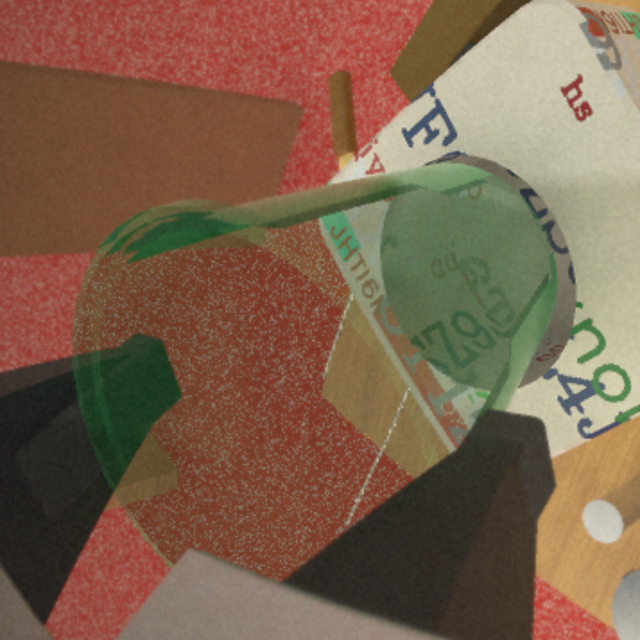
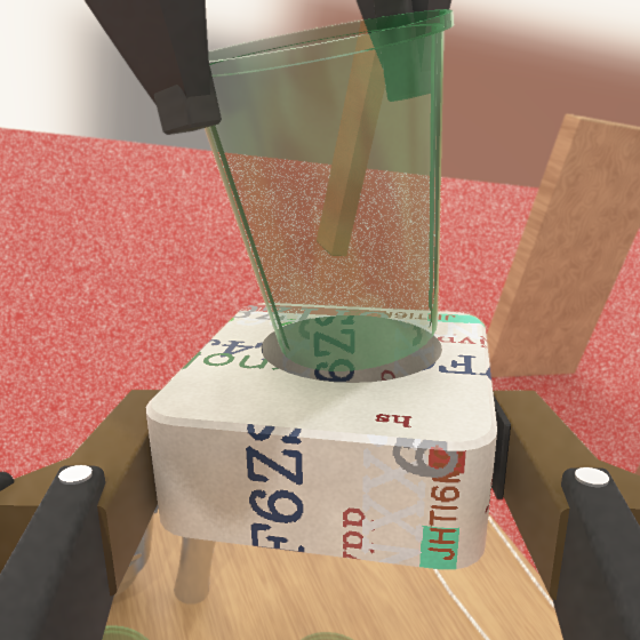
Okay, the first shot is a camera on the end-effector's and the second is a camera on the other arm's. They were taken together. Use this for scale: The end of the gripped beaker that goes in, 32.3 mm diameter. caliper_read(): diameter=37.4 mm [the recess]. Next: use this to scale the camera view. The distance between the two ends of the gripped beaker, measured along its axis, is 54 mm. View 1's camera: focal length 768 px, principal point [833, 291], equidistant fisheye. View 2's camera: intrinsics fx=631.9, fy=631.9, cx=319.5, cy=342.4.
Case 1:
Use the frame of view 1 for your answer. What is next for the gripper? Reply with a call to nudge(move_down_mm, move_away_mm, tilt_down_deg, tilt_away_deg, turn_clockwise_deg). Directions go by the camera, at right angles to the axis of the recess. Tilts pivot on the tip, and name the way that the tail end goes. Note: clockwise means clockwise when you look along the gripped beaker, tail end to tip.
nudge(1.7, 1.2, -6, 10, 0)
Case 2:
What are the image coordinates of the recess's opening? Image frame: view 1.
[470, 277]
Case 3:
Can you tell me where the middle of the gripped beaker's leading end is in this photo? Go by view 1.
[455, 272]
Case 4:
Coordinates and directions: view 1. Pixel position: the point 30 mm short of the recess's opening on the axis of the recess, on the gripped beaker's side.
[339, 346]
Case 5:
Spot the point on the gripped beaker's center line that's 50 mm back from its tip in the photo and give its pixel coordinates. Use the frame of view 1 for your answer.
[257, 437]
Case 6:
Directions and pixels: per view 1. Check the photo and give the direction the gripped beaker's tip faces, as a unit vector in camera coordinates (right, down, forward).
[-0.05, -0.32, 0.95]
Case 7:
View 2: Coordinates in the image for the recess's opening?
[351, 344]
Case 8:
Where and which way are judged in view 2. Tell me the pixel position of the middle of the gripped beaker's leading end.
[357, 328]
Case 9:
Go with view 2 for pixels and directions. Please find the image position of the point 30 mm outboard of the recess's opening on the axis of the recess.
[351, 198]
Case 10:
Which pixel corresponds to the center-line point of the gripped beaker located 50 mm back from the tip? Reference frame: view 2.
[315, 64]
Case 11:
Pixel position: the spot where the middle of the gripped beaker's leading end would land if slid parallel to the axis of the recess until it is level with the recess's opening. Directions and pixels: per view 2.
[357, 347]
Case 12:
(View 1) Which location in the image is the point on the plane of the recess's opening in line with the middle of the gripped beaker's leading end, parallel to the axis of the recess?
[471, 264]
